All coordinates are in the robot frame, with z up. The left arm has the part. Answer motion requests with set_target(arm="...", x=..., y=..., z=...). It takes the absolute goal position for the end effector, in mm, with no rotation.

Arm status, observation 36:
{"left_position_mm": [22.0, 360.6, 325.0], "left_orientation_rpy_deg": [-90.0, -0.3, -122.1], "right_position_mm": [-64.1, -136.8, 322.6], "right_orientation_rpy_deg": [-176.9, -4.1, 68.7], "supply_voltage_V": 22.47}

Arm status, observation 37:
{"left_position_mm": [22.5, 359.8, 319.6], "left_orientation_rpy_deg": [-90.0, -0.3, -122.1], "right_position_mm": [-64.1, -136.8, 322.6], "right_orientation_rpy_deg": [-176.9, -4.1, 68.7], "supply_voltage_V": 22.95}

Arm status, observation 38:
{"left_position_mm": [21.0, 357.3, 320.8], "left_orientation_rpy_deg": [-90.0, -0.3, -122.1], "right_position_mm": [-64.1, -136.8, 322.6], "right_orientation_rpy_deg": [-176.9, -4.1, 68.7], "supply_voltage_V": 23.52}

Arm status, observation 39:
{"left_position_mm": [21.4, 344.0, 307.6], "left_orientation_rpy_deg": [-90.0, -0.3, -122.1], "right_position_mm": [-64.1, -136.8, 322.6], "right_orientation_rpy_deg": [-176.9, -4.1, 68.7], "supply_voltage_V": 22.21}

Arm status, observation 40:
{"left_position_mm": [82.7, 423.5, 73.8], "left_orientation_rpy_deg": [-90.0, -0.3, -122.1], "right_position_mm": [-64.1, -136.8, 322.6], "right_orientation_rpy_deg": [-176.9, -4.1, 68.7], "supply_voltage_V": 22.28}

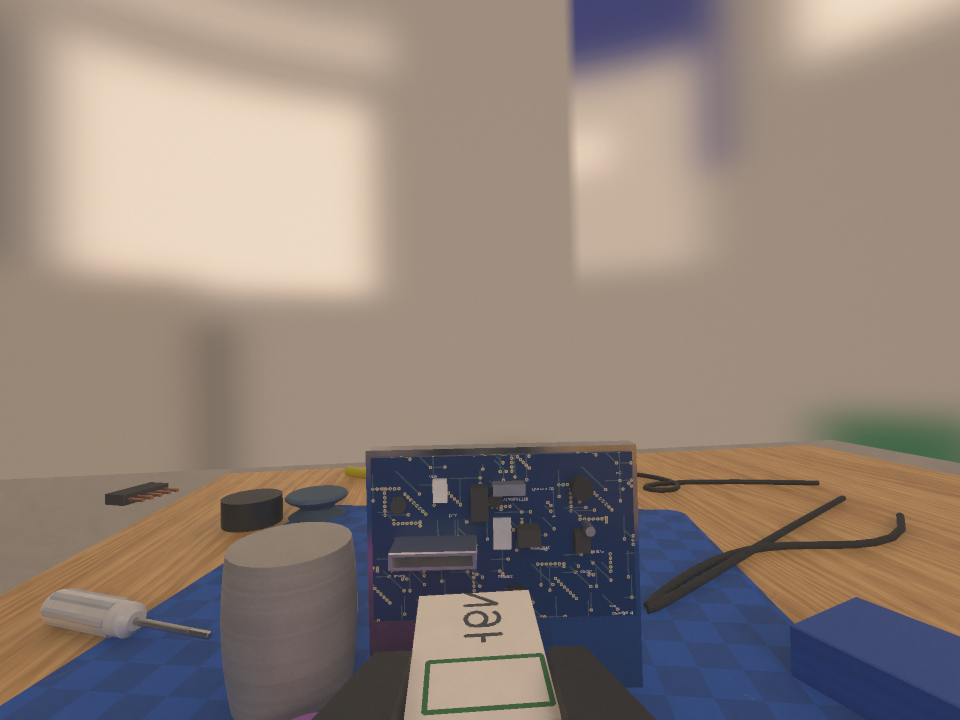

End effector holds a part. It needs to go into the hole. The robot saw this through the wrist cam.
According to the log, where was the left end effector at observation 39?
[21.4, 344.0, 307.6]
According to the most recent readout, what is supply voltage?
22.28 V
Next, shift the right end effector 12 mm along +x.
set_target(arm="right", x=-52.1, y=-136.8, z=322.6)
